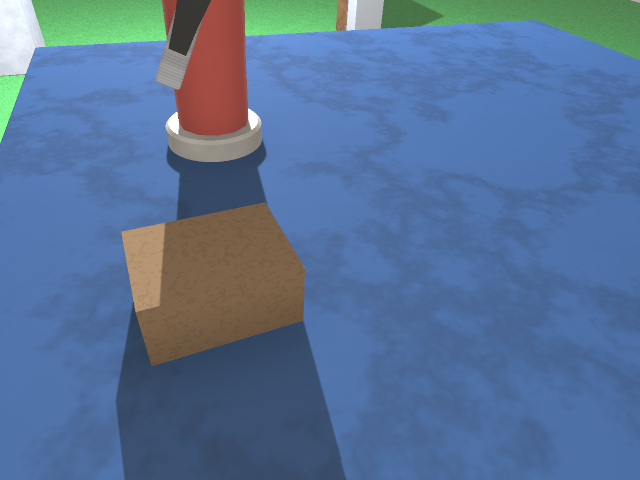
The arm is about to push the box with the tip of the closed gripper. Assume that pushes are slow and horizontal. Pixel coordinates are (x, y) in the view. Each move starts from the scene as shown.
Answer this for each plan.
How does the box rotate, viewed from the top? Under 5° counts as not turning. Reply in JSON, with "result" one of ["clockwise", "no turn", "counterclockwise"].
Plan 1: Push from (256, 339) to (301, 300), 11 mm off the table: {"result": "counterclockwise"}
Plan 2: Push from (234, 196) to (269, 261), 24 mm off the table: {"result": "clockwise"}
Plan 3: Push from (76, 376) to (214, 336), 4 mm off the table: {"result": "counterclockwise"}
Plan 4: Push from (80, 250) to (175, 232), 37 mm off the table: {"result": "clockwise"}
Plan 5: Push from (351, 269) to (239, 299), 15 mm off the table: {"result": "clockwise"}
